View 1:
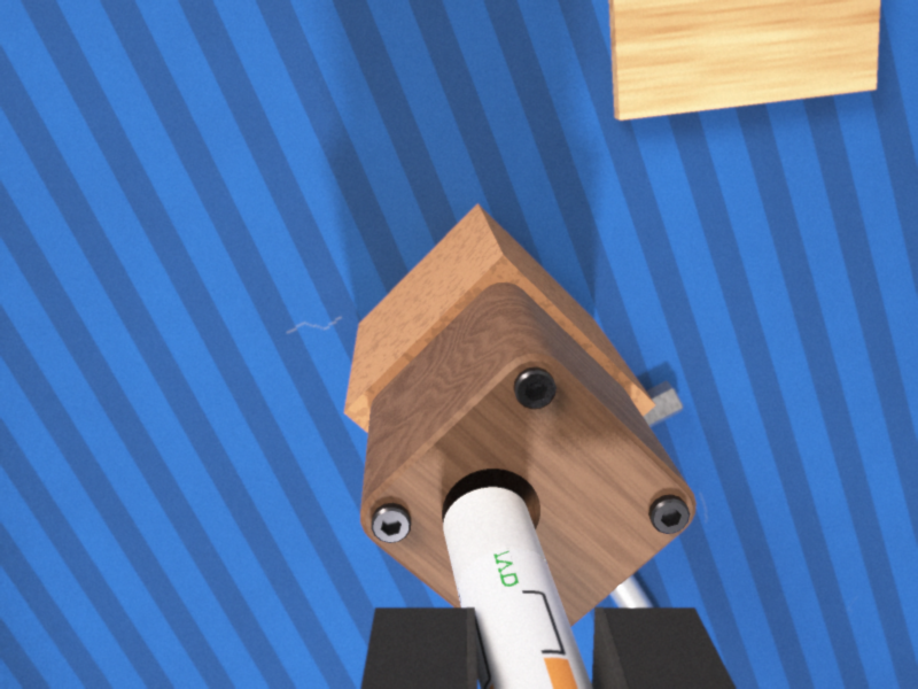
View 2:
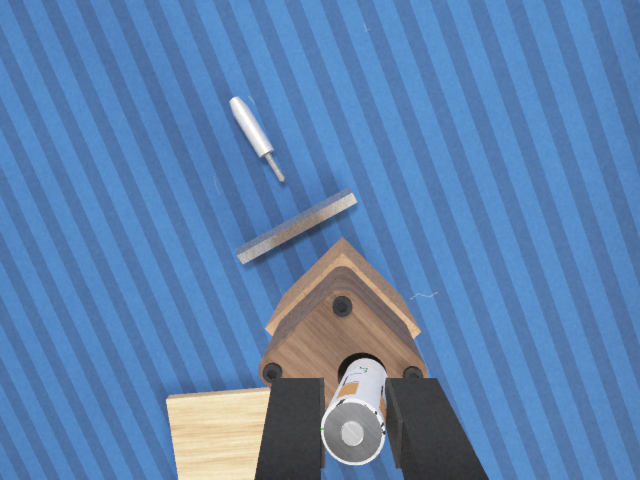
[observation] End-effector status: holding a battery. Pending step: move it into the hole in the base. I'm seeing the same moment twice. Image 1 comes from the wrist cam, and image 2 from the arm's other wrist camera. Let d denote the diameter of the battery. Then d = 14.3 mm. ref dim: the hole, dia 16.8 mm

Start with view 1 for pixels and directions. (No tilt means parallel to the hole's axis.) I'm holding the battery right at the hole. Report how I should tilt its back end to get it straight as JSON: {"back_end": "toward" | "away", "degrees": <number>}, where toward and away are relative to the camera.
{"back_end": "toward", "degrees": 12}
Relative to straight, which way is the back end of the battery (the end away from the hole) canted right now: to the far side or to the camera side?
Far side
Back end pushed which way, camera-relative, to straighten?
Toward the camera.
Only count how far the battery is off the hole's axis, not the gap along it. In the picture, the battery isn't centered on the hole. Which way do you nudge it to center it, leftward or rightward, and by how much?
Rightward, 1.2 mm
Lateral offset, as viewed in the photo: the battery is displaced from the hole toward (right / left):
Left
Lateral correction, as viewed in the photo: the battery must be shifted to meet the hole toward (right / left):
Right
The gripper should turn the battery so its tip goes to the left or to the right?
So the tip goes to the right.
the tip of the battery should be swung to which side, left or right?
right
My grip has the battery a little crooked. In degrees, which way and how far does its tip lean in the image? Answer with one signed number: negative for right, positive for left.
5°
